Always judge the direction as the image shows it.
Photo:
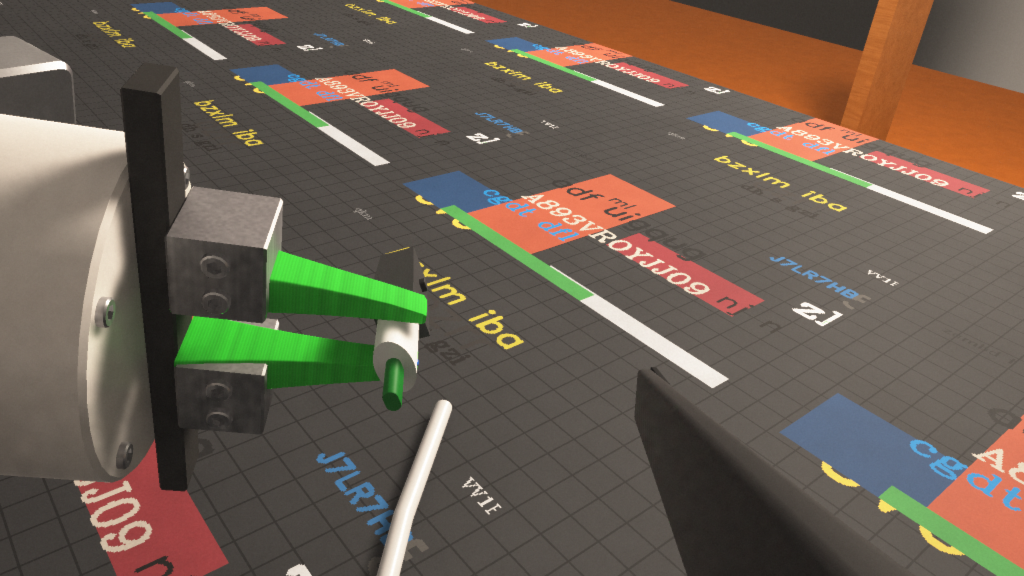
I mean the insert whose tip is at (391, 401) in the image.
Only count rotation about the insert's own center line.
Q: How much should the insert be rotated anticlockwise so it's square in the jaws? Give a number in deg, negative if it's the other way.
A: -25
